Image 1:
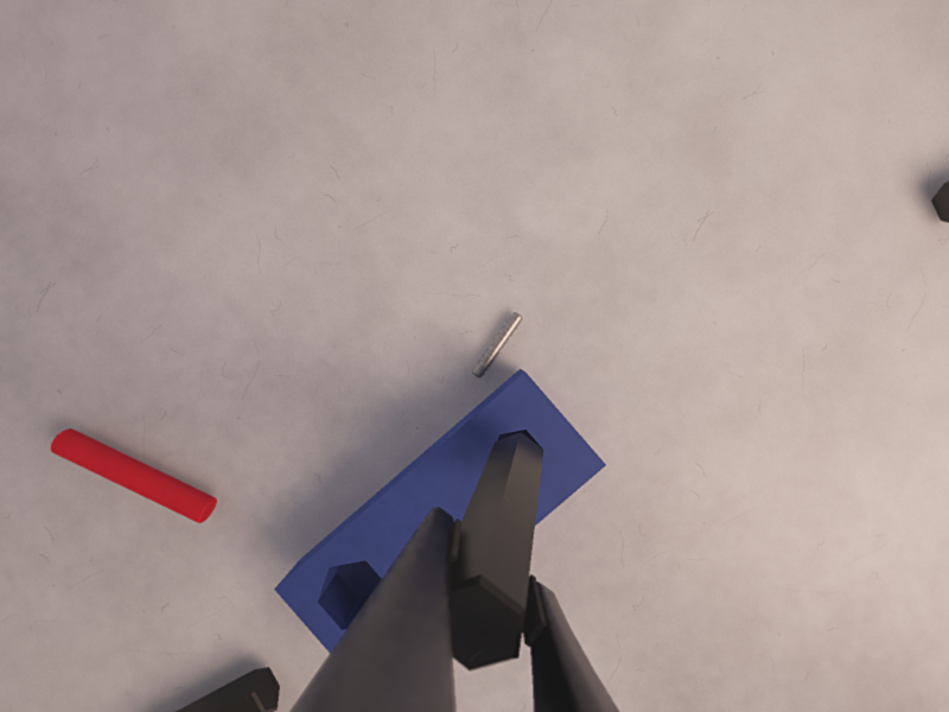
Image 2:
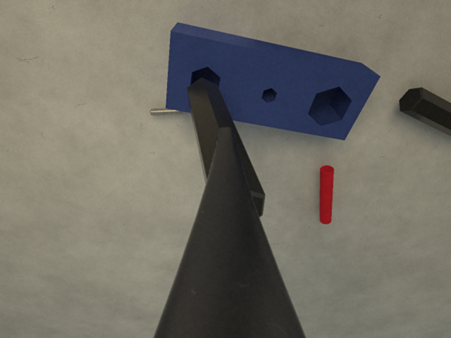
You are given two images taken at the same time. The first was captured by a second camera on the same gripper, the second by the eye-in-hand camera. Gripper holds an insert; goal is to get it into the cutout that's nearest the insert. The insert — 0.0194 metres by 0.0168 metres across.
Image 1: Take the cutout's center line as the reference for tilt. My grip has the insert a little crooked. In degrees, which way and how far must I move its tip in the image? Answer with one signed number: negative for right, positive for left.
9°
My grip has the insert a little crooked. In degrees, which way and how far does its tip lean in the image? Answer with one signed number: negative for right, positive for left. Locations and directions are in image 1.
-9°
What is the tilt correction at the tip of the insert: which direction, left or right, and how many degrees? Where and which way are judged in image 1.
Left, 9°
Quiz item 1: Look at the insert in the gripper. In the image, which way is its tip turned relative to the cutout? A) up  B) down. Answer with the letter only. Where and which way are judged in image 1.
A
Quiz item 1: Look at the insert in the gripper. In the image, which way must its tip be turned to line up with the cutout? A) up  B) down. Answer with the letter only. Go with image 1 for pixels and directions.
B
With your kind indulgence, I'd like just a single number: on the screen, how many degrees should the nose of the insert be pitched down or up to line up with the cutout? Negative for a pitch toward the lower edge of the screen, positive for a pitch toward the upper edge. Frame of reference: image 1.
-7°
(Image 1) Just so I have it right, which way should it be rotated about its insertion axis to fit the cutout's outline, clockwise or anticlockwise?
Clockwise
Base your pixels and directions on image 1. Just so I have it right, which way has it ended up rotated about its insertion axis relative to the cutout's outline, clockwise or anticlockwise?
Anticlockwise
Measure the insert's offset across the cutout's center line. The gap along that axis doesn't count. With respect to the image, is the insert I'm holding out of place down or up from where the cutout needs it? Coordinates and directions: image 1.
up
